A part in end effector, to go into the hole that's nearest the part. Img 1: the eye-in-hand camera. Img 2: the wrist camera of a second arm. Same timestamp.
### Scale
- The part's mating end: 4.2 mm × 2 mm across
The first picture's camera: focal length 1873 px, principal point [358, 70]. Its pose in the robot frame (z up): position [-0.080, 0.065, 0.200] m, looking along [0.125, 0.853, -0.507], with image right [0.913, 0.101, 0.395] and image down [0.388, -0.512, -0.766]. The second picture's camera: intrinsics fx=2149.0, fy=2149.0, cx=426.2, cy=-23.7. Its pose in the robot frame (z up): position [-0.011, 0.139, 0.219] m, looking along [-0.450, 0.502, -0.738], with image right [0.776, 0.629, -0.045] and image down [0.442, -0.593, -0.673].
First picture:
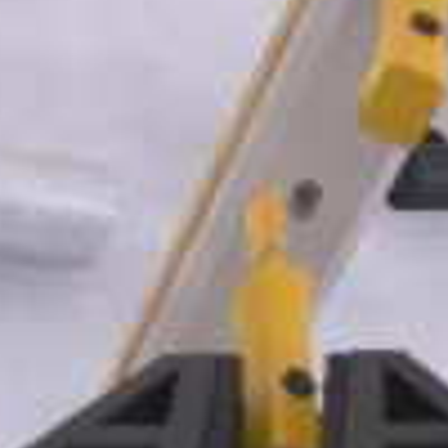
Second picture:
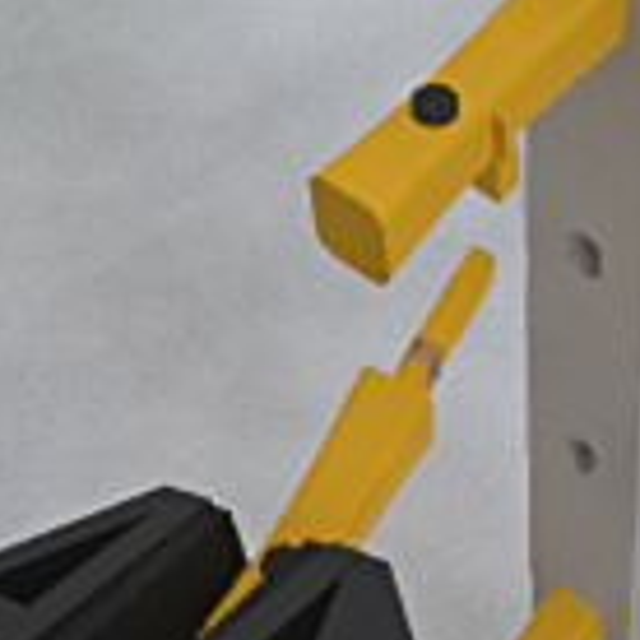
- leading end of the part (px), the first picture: [262, 204]
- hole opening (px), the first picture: [304, 200]
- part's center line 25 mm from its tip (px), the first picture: [279, 405]
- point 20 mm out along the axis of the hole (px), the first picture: [274, 338]
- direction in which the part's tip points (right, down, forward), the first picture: [-0.09, -0.57, 0.82]
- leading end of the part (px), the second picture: [481, 265]
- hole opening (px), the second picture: [584, 255]
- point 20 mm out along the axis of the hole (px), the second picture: [392, 468]
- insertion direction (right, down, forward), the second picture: [0.63, -0.59, 0.50]
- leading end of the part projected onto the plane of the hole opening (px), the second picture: [535, 207]
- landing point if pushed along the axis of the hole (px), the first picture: [272, 167]
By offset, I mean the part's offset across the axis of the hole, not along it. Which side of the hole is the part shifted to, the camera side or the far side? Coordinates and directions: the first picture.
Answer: The camera side, 2.8 mm.
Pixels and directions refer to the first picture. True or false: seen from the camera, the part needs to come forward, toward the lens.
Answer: False
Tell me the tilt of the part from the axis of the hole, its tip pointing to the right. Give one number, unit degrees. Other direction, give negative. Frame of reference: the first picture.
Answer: -12
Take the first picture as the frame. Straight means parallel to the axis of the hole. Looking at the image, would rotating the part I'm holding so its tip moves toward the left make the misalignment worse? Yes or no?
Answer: Yes
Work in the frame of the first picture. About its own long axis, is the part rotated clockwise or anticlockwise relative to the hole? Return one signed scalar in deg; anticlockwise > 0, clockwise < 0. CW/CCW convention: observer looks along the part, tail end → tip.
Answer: -4
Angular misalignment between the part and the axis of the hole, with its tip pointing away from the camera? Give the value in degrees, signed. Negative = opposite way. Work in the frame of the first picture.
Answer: -1
